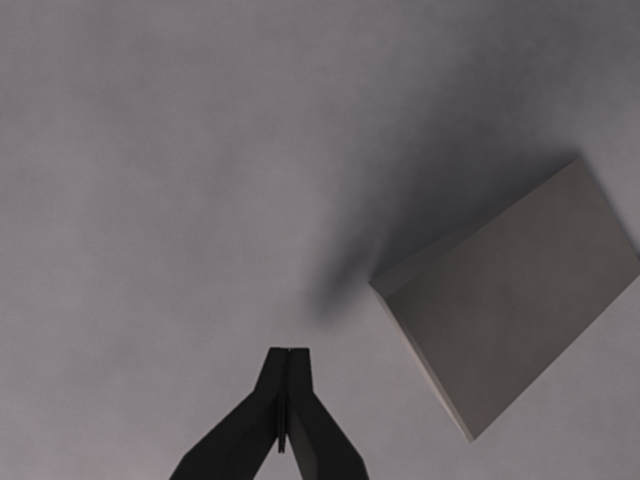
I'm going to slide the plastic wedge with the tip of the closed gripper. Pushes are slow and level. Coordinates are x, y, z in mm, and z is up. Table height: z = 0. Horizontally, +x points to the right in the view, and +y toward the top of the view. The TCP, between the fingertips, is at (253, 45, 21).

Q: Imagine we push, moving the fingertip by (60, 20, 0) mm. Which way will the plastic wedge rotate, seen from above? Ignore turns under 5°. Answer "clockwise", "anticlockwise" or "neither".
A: neither

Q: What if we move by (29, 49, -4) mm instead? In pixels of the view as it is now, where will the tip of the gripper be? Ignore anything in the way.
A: (358, 247)

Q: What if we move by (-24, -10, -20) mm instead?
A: (239, 373)
